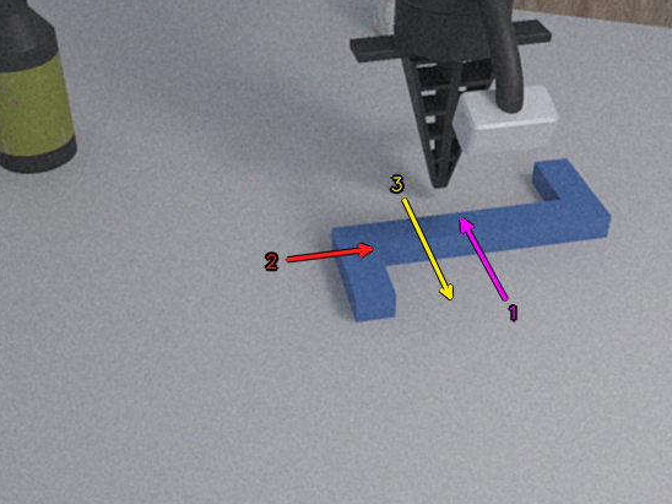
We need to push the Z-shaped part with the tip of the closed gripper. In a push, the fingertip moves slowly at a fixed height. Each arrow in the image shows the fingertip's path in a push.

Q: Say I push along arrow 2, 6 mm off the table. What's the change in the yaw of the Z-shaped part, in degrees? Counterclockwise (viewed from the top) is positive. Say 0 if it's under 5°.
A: 0
